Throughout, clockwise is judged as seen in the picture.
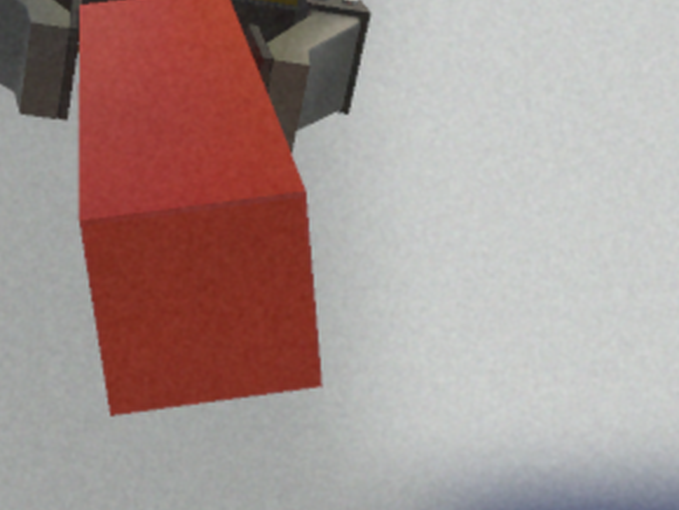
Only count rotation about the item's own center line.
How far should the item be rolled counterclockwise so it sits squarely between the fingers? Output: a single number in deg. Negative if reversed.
-16.2
